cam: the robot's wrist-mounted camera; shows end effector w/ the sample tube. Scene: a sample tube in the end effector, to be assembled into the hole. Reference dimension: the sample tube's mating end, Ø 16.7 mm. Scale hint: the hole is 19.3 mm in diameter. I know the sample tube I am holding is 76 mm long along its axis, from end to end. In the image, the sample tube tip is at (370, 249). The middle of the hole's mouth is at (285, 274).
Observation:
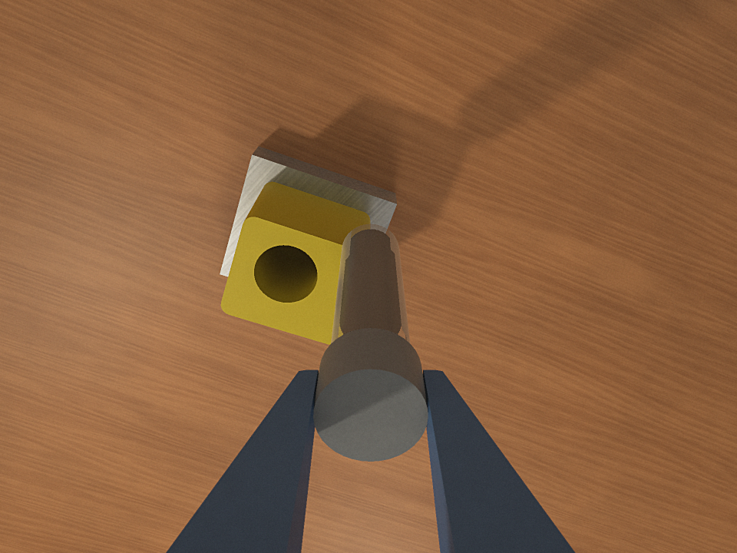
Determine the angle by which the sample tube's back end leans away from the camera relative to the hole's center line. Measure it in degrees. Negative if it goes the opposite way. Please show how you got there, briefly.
Tip at (370, 249)
50 mm back along its center line: (370, 339)
If it were straight, that would be at (370, 339)
The difference has a component of 0.0 px towards the camera
At about 4.03 px/mm, that's 0.0 / 4.03 = 0.0 mm
Its back end leans asin(0.0 / 50) = 0° that way
Answer: 0
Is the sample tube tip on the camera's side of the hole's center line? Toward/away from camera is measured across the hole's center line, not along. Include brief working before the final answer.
Tip at (370, 249), hole at (285, 274)
Gap along the axis ≈ 3.3 mm
Pushed straight in, it lands at (370, 245)
Its miss has a component of 42.4 px towards the camera
Scale that way ≈ 3.05 px/mm
Offset = 42.4 / 3.05 = 13.9 mm
Answer: yes
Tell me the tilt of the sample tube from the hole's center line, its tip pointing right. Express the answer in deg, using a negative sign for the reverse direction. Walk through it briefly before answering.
Tip at (370, 249)
50 mm back along its center line: (370, 339)
If it were straight, that would be at (370, 339)
The difference has a component of 0.1 px right
At about 4.64 px/mm, that's 0.1 / 4.64 = 0.0 mm
Its back end leans asin(0.0 / 50) = 0° that way
Answer: 0
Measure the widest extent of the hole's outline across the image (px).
64 px
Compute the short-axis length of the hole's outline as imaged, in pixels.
57 px
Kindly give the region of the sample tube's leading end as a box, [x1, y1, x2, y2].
[344, 225, 396, 273]
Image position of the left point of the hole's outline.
(254, 269)
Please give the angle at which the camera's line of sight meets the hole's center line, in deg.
26°
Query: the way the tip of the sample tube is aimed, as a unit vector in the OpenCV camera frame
[0.00, -0.43, 0.91]
